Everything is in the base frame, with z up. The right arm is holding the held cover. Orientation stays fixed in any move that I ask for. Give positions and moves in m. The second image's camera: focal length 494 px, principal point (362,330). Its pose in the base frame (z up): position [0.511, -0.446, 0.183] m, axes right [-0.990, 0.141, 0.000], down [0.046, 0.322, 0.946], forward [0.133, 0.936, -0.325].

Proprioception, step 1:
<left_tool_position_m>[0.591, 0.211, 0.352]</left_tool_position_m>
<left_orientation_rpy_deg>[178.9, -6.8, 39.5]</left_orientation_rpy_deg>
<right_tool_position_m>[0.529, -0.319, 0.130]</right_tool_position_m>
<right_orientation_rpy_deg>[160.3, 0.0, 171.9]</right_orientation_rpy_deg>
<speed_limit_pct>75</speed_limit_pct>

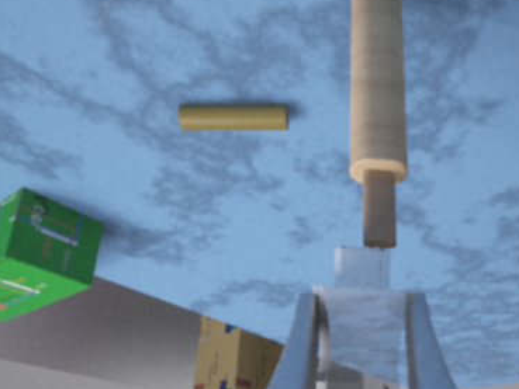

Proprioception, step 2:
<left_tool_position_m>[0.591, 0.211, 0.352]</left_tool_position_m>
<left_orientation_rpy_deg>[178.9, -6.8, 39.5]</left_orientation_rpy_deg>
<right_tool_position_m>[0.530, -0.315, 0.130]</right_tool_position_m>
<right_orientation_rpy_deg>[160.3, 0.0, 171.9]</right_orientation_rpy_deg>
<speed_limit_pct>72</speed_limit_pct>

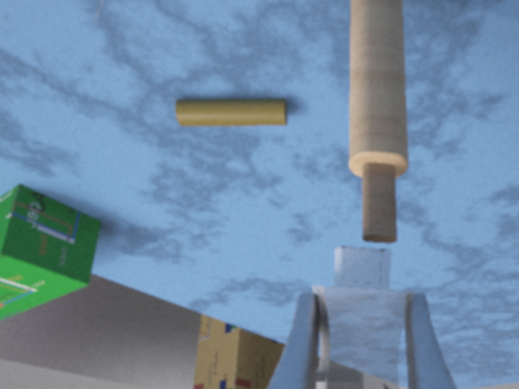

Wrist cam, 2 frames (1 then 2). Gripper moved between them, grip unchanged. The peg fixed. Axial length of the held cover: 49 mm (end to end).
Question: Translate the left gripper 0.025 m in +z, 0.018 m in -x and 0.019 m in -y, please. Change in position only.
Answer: [-0.018, -0.019, 0.025]
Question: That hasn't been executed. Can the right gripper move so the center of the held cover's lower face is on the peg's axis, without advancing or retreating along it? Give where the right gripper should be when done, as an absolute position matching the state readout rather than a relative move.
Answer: [0.525, -0.314, 0.130]
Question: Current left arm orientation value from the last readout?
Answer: [178.9, -6.8, 39.5]
